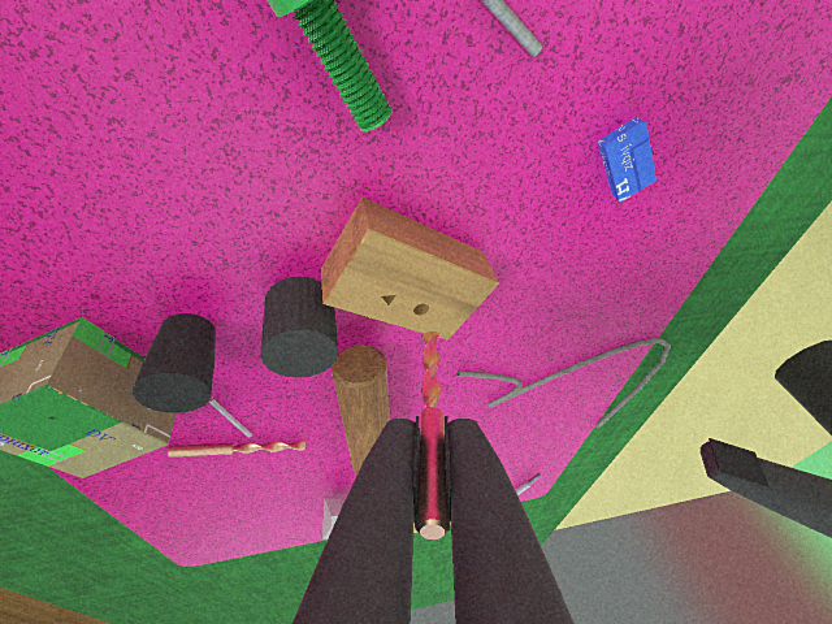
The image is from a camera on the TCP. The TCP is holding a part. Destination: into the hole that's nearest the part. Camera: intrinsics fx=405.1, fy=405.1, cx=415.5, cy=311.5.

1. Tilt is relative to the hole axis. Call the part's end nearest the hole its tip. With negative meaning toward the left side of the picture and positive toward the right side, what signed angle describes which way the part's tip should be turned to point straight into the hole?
-9°

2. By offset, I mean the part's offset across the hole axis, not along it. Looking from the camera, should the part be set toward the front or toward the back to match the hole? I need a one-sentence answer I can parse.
It should be set toward the back.

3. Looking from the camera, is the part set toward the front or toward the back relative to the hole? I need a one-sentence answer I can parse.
It is set toward the front.

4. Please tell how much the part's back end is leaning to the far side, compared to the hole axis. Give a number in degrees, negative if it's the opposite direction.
-19
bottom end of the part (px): [431, 334]
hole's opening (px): [421, 309]
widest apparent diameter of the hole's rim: 16 px
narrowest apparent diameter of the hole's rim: 11 px
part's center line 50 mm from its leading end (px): [432, 431]
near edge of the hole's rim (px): [419, 304]
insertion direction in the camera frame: [-0.20, -0.70, 0.69]
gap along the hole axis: 0.0191 m
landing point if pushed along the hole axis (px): [421, 300]
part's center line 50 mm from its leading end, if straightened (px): [469, 458]
